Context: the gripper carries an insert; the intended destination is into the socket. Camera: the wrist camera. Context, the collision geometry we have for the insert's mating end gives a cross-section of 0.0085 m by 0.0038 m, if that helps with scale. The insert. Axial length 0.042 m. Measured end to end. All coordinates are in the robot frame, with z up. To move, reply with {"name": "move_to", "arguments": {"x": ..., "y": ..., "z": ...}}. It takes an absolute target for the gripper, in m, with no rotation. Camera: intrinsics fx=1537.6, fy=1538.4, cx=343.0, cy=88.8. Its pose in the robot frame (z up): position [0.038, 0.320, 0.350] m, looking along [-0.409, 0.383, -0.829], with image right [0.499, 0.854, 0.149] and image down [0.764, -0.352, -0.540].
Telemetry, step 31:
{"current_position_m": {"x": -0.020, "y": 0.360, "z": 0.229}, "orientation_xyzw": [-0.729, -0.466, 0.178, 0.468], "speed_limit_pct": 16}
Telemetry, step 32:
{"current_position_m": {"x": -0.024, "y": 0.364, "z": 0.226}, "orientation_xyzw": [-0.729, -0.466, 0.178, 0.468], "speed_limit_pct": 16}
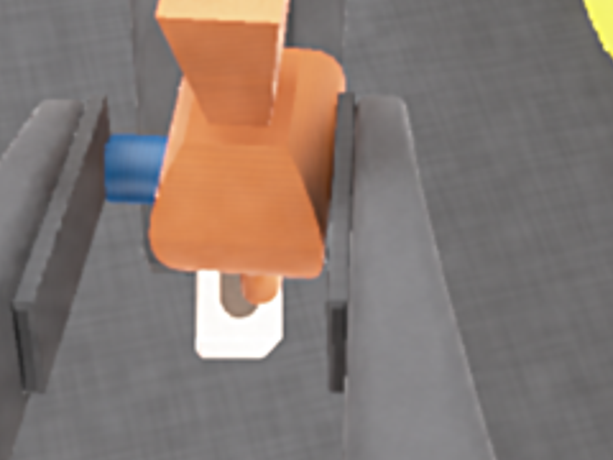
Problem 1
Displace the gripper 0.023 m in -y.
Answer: {"name": "move_to", "arguments": {"x": -0.024, "y": 0.341, "z": 0.226}}
